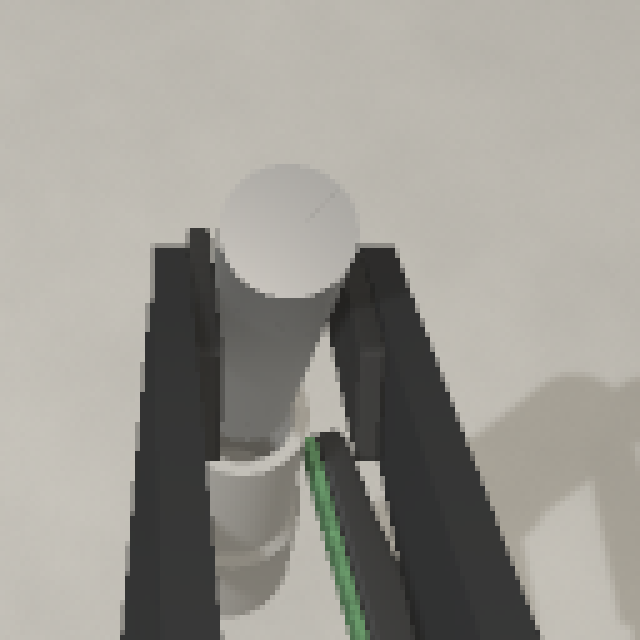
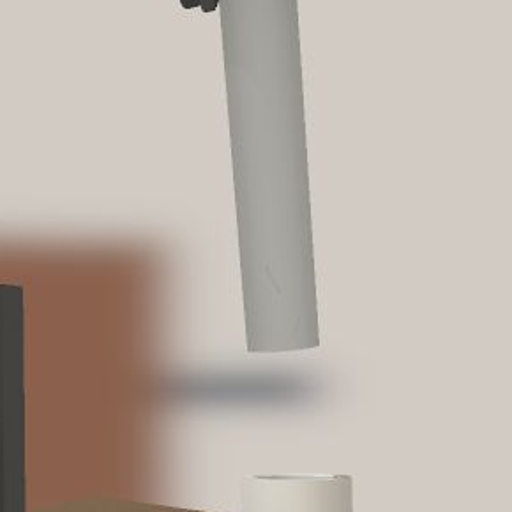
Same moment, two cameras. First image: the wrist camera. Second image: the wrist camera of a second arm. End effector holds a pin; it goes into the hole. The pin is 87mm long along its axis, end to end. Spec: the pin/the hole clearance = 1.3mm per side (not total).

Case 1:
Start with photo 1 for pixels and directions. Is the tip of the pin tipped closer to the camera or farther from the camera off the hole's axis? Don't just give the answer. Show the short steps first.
Tip at (246, 393)
50 mm back along its center line: (266, 316)
If it were straight, that would be at (269, 215)
The difference has a component of 95.1 px closer to the camera
At about 8.41 px/mm, that's 95.1 / 8.41 = 11.3 mm
Its back end leans asin(11.3 / 50) = 13° that way, so its tip points farther from the camera
So: farther

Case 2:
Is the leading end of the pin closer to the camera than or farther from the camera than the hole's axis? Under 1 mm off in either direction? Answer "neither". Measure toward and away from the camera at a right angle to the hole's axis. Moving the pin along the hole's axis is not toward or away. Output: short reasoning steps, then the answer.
Photo 1: tip at (246, 393), hole at (241, 411)
Photo 2: tip at (283, 347), hole at (295, 476)
Let g be the gap along the axis, d the offset away from photo 1's camera, and s the offset to the right in photo 1
s ≈ 0.4 mm
In photo 1 it looks 2.3 mm out along the axis: 0.38 g + 0.93 d = 2.3
In photo 2 it looks 21.7 mm out along the axis: 1.0 g + 0.07 d - 0.02 s = 21.7
Solving: g = 22.2 mm, d = -6.6 mm
So: closer

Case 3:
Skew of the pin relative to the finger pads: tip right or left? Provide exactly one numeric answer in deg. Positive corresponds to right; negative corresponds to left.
1
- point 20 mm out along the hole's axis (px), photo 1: (248, 354)
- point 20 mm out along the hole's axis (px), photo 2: (292, 364)
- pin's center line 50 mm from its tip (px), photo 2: (260, 36)
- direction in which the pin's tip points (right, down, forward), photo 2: [0.10, 0.98, 0.14]
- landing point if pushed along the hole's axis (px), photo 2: (286, 479)
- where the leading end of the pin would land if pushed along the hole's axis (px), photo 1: (238, 454)
